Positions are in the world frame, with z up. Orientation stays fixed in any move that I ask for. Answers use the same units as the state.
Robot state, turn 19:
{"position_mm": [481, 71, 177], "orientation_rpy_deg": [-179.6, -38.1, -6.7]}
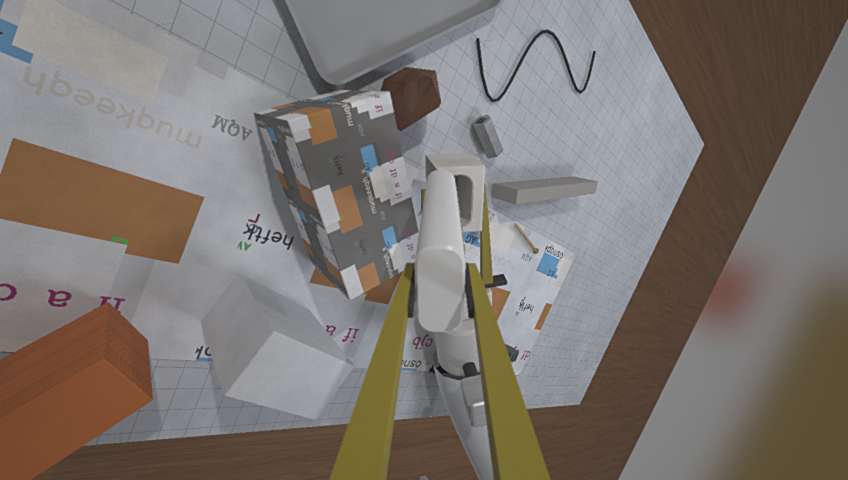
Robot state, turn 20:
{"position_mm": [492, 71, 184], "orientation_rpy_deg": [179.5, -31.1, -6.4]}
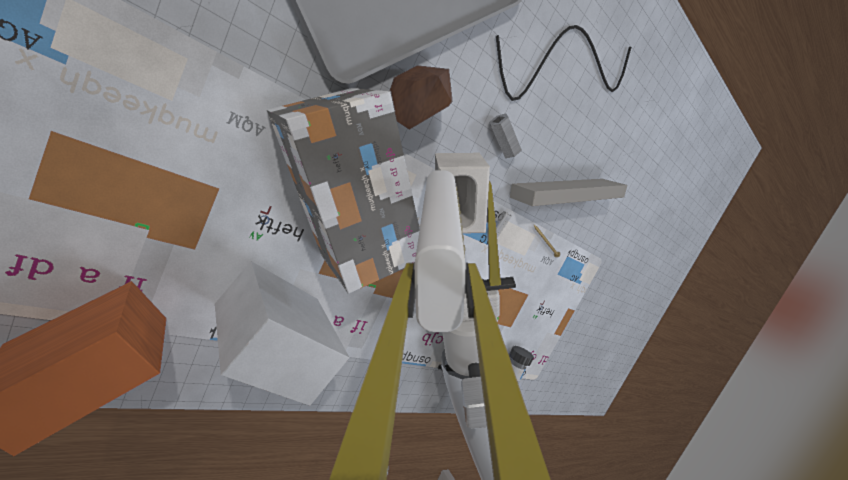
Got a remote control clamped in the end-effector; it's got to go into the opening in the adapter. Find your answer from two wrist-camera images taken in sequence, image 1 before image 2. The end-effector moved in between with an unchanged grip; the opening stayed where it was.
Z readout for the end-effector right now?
184
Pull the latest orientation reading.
[179.5, -31.1, -6.4]
